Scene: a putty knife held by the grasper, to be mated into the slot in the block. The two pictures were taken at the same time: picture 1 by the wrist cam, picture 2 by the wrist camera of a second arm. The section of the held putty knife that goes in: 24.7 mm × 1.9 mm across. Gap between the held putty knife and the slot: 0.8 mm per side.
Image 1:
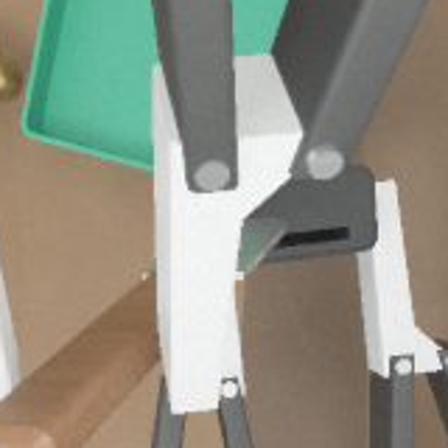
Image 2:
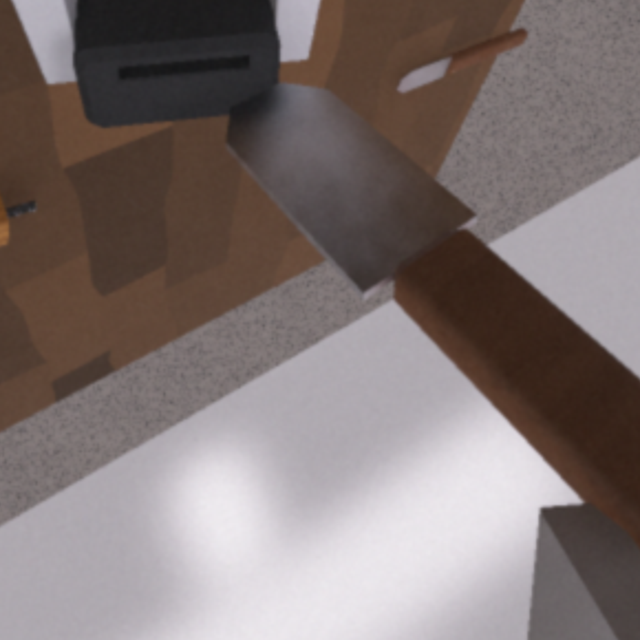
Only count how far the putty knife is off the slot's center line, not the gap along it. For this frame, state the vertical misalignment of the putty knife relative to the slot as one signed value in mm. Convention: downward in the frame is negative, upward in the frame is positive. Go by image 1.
+5.4 mm
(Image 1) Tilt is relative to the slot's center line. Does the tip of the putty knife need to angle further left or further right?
Further left
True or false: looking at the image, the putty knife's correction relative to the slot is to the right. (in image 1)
True
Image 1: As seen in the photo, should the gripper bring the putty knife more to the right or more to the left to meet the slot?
It should bring it more to the right.
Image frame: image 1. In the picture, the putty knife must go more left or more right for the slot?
More right
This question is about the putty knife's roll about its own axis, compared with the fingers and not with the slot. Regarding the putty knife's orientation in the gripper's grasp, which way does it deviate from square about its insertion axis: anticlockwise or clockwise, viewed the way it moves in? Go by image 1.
Anticlockwise
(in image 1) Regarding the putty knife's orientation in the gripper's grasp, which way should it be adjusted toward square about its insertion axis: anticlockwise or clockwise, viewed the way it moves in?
Clockwise
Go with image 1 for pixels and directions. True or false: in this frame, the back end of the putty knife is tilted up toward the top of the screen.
False
